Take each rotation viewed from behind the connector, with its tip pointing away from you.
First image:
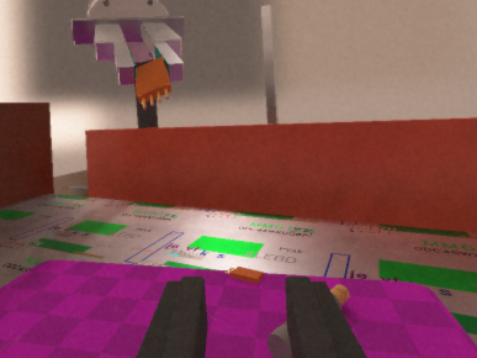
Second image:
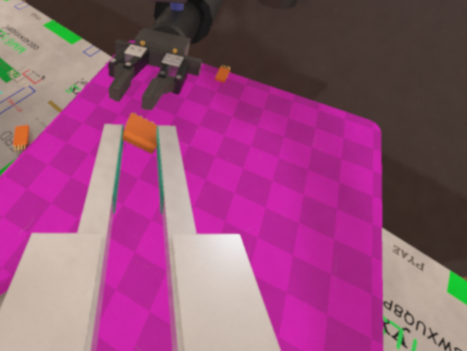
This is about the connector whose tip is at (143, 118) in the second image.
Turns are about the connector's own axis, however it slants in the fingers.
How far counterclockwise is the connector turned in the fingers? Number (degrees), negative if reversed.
-25

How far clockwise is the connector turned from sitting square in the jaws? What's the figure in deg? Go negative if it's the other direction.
25
